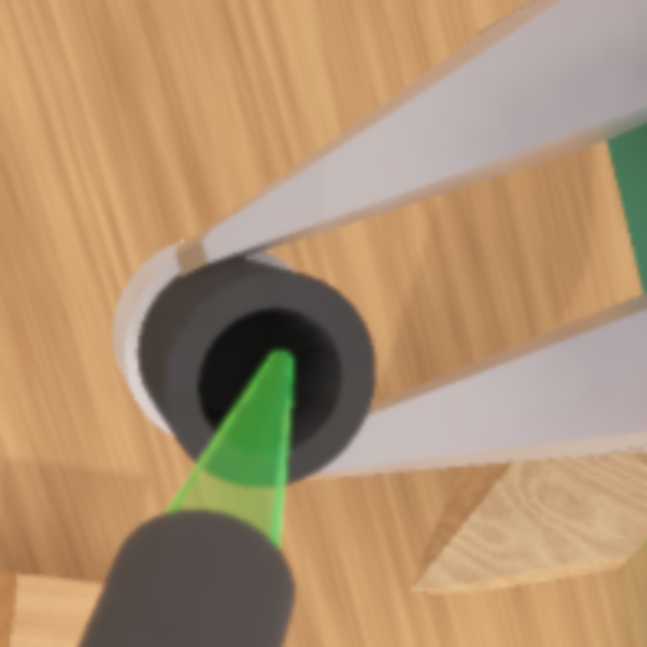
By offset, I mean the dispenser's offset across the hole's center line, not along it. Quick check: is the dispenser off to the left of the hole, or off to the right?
It's off to the left.

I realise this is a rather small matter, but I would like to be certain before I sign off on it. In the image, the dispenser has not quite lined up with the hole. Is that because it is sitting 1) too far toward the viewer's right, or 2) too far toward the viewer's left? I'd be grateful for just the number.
2

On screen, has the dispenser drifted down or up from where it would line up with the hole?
Up

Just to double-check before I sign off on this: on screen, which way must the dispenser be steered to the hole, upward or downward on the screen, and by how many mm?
Downward, 4 mm

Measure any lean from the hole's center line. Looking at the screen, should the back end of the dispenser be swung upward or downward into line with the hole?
upward

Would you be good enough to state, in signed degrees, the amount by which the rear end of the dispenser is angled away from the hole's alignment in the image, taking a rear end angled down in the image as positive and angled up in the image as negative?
+21.2°

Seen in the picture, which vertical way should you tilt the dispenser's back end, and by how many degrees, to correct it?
Up, 21.2°

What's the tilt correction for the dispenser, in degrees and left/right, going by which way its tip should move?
15.6° left

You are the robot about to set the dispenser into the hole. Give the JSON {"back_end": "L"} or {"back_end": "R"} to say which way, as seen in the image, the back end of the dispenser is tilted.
{"back_end": "L"}
